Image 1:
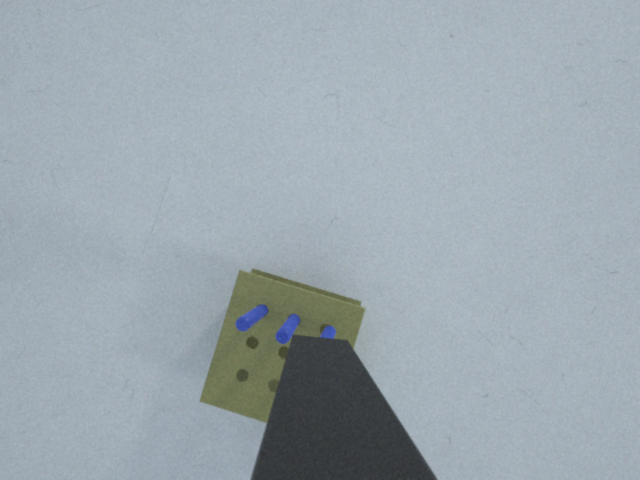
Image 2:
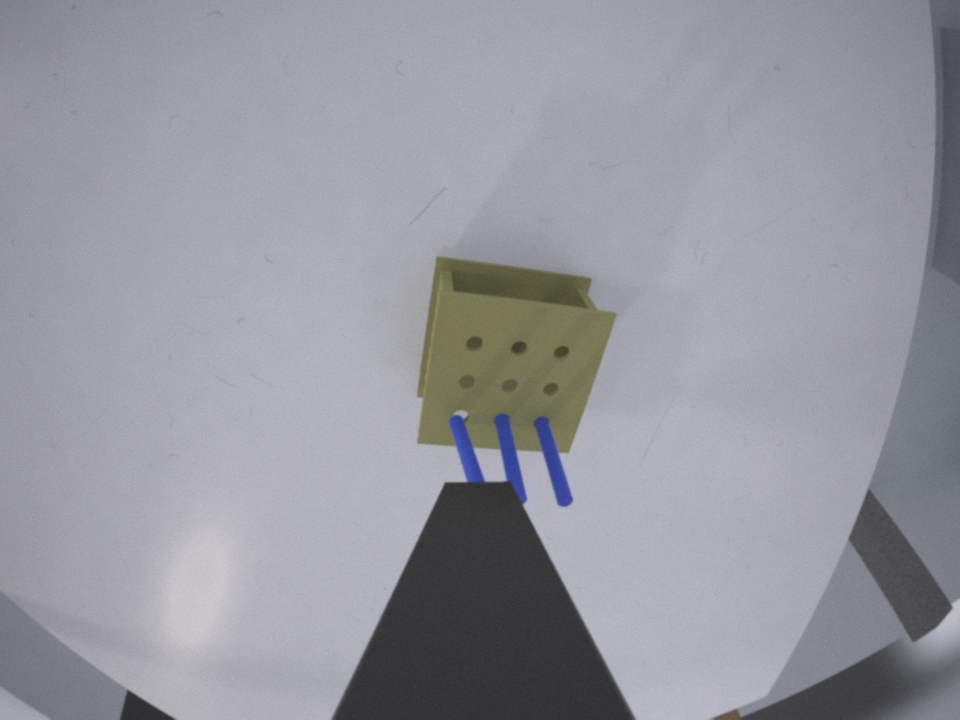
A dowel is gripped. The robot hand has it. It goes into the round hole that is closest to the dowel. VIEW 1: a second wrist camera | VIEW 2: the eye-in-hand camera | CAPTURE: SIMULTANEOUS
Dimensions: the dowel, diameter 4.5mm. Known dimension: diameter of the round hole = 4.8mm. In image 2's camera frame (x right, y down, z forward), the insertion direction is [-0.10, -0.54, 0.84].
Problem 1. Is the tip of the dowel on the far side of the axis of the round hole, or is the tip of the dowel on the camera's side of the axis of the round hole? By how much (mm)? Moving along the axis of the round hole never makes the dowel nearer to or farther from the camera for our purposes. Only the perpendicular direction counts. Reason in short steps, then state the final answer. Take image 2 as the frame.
Tip at (455, 420), round hole at (460, 416)
Gap along the axis ≈ 1.2 mm
Pushed straight in, it lands at (455, 417)
Its miss has a component of 0.1 px away from the camera
Scale that way ≈ 2.55 px/mm
Offset = 0.1 / 2.55 = 0.0 mm
Answer: 0.0 mm

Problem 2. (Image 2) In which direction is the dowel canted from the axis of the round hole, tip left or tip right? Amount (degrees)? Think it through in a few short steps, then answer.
Tip at (455, 420)
30 mm back along its center line: (475, 480)
If it were straight, that would be at (463, 491)
The difference has a component of 13.7 px right
At about 3.86 px/mm, that's 13.7 / 3.86 = 3.5 mm
Its rear end leans asin(3.5 / 30) = 7° that way, so its tip points left
Answer: Left, 7°

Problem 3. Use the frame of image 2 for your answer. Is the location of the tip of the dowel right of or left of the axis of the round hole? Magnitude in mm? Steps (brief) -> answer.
Tip at (455, 420), round hole at (460, 416)
Gap along the axis ≈ 1.2 mm
Pushed straight in, it lands at (455, 417)
Its miss has a component of 5.3 px left
Scale that way ≈ 3.25 px/mm
Offset = 5.3 / 3.25 = 1.6 mm
Answer: Left, 1.6 mm
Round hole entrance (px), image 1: (325, 330)
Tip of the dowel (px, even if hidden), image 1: (330, 331)
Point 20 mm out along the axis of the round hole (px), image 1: (324, 340)
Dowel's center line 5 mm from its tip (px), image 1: (328, 334)
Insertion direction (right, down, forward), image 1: [0.04, 0.04, 1.00]
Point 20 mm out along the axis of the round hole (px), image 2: (465, 461)
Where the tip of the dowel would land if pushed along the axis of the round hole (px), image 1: (330, 330)

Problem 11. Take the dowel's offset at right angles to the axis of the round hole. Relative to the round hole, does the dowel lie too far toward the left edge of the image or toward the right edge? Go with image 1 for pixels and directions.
It lies too far toward the right edge.

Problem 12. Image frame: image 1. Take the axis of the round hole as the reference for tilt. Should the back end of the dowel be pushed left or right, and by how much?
Right, 7°
